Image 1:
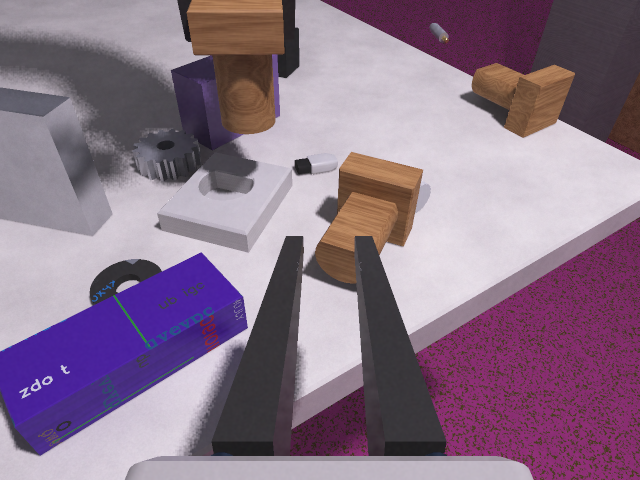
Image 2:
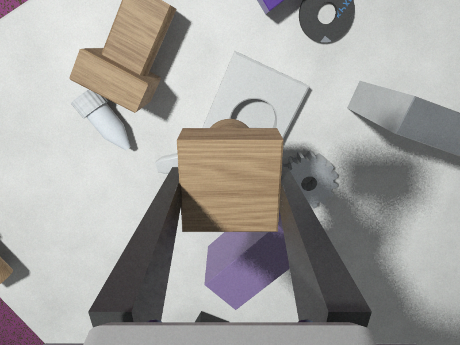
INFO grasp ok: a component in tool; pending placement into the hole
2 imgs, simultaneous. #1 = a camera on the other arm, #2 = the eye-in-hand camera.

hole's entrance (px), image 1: (226, 182)
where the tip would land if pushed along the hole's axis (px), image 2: (229, 128)
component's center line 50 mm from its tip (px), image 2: (229, 171)
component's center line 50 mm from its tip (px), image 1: (241, 40)
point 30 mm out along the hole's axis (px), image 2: (256, 132)
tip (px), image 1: (248, 121)
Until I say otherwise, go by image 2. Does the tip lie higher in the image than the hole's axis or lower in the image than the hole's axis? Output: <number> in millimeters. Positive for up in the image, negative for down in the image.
-4.2
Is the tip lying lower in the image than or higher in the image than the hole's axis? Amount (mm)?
lower, 4.2 mm
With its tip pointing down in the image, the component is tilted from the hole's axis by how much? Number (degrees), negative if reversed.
-0.9
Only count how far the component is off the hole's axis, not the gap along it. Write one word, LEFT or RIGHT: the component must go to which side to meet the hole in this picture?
RIGHT
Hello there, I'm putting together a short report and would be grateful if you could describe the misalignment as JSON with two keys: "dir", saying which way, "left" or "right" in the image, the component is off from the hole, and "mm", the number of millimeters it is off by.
{"dir": "left", "mm": 19.3}
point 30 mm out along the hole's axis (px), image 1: (220, 144)
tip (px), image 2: (229, 143)
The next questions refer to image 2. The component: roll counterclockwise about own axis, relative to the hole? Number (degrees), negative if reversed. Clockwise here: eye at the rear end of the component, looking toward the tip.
23.8
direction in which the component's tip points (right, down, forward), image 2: [-0.01, -0.37, 0.93]
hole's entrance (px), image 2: (253, 122)
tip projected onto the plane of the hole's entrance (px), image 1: (254, 178)
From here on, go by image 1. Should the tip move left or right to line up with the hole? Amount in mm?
left, 19.6 mm
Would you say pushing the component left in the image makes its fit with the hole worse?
No
